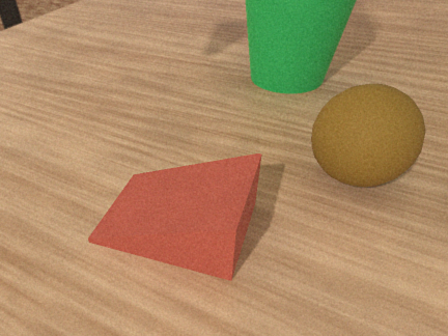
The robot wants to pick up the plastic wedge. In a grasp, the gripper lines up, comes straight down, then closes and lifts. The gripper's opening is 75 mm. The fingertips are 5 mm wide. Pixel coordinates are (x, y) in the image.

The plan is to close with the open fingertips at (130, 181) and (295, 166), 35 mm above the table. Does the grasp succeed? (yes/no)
no
